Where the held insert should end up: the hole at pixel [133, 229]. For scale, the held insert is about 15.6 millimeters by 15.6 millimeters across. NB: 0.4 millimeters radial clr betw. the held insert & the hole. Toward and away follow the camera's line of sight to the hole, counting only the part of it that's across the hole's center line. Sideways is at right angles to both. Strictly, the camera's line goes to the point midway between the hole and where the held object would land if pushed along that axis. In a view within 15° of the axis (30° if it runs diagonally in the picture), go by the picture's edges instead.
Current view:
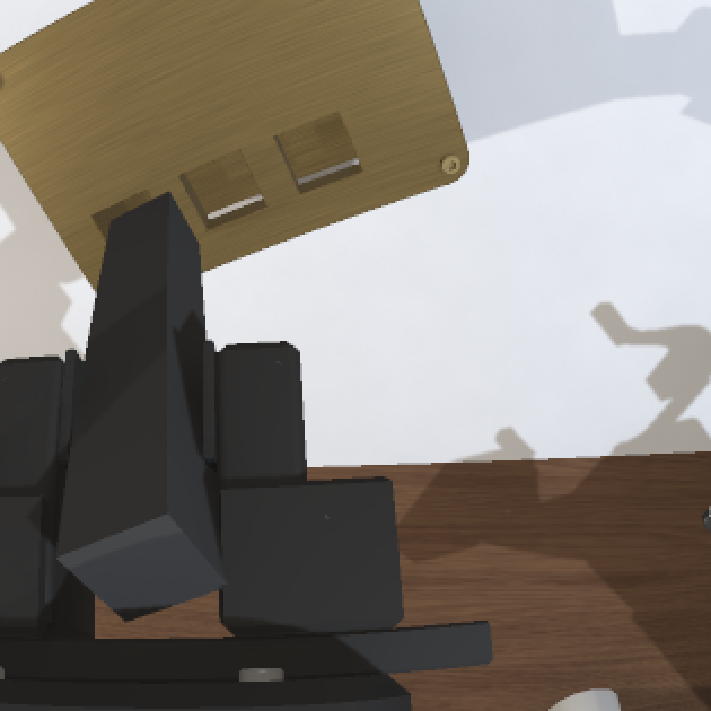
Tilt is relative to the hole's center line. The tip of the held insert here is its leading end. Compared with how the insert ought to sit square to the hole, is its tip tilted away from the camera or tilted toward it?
Away from the camera
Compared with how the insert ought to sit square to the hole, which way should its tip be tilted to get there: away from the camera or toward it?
Toward it
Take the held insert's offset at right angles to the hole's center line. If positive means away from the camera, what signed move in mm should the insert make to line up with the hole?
+8 mm
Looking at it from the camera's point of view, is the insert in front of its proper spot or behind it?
front
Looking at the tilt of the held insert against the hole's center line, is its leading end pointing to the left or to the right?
left
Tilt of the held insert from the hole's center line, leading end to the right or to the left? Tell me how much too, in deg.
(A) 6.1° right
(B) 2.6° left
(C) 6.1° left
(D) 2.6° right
C
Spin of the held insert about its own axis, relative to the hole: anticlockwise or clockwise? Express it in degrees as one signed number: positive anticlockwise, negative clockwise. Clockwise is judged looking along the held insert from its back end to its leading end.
0.6
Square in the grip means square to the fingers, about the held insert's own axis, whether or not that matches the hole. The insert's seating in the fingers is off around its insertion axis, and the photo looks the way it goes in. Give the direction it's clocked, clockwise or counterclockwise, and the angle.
counterclockwise, 20.9°
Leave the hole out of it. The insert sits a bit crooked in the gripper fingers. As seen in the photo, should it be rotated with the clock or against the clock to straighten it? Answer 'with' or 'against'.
with
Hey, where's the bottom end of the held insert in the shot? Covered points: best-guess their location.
(155, 232)
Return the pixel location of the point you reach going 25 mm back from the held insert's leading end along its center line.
(152, 281)
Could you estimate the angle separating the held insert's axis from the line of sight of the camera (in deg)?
23.8
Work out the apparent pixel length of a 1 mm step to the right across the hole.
3.9
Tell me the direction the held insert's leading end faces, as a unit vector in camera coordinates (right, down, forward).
[-0.14, -0.63, 0.76]
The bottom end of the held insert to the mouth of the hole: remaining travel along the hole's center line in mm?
12 mm
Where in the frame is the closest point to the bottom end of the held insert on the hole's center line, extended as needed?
(124, 251)
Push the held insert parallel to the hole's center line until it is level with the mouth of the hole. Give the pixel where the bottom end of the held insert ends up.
(162, 211)
